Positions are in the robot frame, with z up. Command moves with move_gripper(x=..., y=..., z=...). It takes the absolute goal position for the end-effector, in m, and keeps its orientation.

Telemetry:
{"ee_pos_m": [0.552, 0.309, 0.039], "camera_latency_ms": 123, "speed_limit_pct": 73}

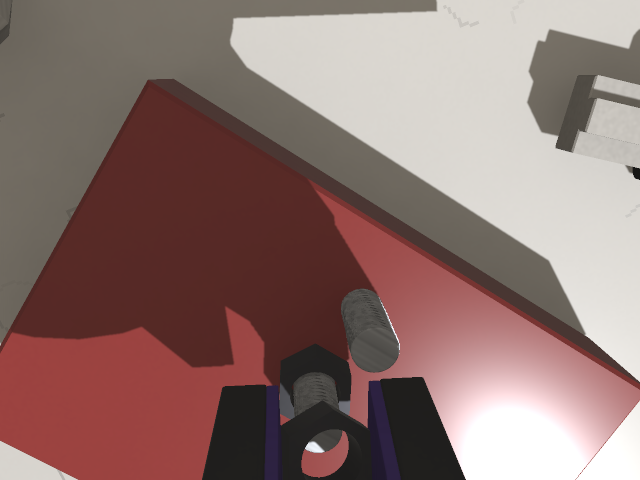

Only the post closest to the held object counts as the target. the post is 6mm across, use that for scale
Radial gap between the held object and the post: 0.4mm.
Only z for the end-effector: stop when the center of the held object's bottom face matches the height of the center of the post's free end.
move_gripper(x=0.552, y=0.309, z=0.036)
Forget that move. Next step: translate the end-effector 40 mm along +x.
move_gripper(x=0.592, y=0.309, z=0.039)
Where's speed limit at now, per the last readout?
73%
